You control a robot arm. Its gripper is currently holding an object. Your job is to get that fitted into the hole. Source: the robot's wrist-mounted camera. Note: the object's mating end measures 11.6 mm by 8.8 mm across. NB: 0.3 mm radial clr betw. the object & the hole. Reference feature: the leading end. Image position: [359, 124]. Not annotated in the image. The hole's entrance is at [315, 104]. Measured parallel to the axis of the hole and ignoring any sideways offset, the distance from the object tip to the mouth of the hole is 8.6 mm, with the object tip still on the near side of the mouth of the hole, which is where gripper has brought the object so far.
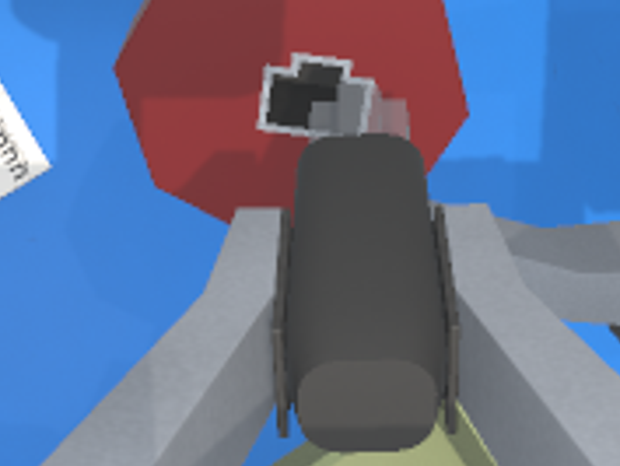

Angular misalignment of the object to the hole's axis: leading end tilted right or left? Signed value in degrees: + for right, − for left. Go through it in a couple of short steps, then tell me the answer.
Leading end at [359, 124]
50 mm back along its center line: [366, 362]
If it were straight, that would be at [366, 362]
The difference has a component of 0.0 px left
At about 11.15 px/mm, that's 0.0 / 11.15 = 0.0 mm
Its tail end leans asin(0.0 / 50) = 0° that way
Answer: 0
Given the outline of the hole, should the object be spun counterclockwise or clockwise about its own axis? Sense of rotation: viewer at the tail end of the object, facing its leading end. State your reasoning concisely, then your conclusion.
Across its leading end, its midline runs from [312, 125] to [405, 123]
Matched to the hole, that would run from [312, 118] to [405, 130]
So it's rolled about 10° counterclockwise
Answer: clockwise
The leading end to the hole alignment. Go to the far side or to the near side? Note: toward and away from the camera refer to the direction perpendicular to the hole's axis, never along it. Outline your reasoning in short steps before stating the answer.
Leading end at [359, 124], hole at [315, 104]
Gap along the axis ≈ 8.6 mm
Pushed straight in, it lands at [358, 96]
Its miss has a component of 8.9 px to the near side
Scale that way ≈ 7.0 px/mm
Offset = 8.9 / 7.0 = 1.3 mm
Answer: far side
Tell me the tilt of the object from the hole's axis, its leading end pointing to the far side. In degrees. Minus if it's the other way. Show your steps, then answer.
Leading end at [359, 124]
50 mm back along its center line: [366, 362]
If it were straight, that would be at [366, 362]
The difference has a component of 0.0 px to the far side
At about 8.97 px/mm, that's 0.0 / 8.97 = 0.0 mm
Its tail end leans asin(0.0 / 50) = 0° that way
Answer: 0
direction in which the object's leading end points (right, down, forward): [0.01, -0.41, 0.91]
